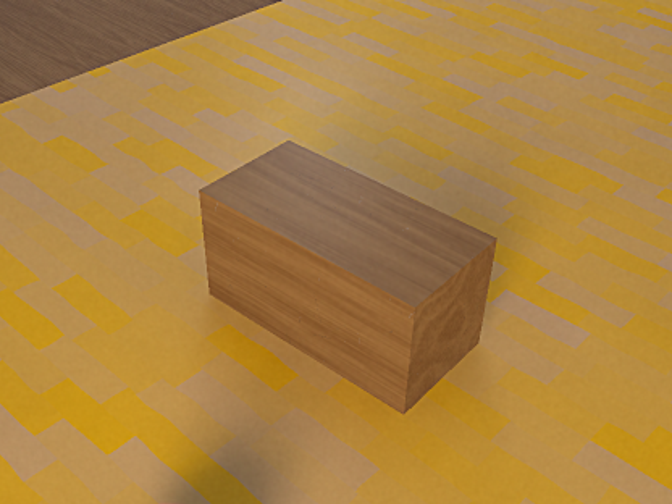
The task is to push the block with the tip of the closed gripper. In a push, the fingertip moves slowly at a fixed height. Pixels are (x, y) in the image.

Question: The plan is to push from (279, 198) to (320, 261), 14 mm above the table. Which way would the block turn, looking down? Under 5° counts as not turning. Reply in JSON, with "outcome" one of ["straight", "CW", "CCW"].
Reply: {"outcome": "straight"}
